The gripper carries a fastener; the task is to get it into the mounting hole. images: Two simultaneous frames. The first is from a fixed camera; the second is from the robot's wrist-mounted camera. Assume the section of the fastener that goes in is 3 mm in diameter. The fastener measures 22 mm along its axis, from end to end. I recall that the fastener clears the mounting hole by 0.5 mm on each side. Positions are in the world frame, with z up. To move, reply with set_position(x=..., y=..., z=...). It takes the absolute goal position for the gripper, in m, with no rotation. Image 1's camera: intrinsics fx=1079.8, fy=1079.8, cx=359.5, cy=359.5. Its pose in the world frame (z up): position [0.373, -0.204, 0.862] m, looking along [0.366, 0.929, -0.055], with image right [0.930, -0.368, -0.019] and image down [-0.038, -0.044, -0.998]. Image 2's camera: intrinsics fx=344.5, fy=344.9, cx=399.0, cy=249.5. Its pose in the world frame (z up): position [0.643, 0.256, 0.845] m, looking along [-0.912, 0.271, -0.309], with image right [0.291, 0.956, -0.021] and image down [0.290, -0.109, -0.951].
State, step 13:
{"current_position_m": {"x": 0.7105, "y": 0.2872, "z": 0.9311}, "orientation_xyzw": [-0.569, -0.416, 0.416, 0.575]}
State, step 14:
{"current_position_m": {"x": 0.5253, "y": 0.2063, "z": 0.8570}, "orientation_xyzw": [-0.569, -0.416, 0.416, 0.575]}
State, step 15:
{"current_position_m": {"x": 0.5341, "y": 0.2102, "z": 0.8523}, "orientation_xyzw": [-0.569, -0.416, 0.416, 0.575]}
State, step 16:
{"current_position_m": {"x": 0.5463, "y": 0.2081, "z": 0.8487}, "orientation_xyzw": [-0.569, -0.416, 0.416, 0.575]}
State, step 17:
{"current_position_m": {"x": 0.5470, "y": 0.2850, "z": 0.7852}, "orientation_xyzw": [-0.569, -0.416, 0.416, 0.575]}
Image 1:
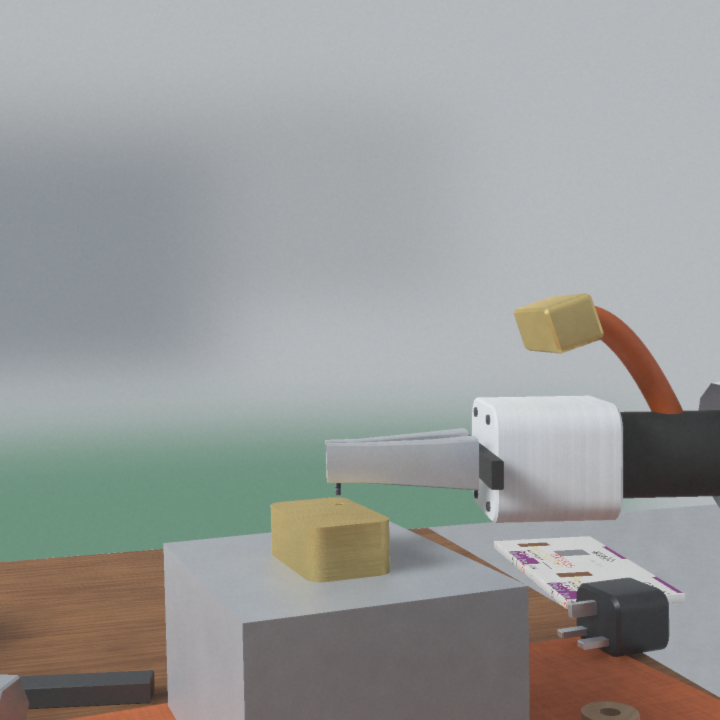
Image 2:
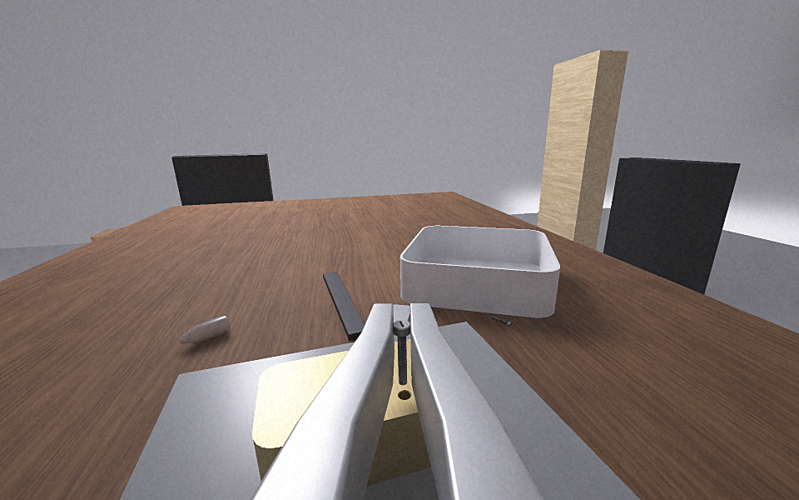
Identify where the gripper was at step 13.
{"x": 0.7105, "y": 0.2872, "z": 0.9311}
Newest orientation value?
[-0.569, -0.416, 0.416, 0.575]
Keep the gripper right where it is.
set_position(x=0.5470, y=0.2850, z=0.7852)
